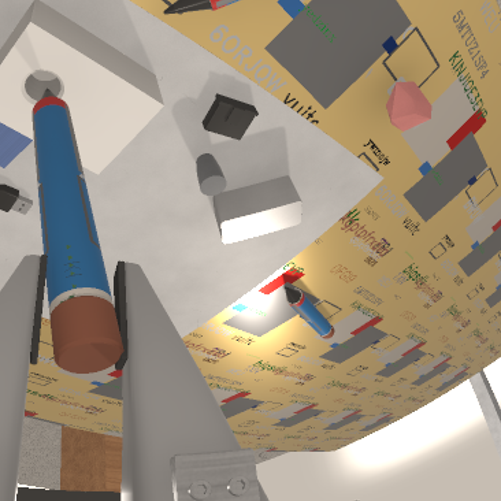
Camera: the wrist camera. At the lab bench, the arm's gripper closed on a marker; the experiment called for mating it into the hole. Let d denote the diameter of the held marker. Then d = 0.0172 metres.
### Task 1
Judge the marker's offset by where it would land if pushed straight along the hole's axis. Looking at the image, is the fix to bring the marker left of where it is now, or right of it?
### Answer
The fix is to bring it left.
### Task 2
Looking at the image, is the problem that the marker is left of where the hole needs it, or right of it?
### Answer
It's right of it.
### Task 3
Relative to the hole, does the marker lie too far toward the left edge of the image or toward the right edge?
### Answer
It lies too far toward the right edge.
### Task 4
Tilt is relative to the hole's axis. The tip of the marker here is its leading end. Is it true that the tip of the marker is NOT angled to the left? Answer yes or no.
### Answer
no
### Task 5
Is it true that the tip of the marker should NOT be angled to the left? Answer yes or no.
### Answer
yes
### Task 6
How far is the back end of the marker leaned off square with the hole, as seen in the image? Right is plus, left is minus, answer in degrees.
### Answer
6°
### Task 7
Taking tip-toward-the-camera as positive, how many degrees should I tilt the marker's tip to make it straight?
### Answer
6 degrees
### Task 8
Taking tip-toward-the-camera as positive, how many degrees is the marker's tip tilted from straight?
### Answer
-6 degrees
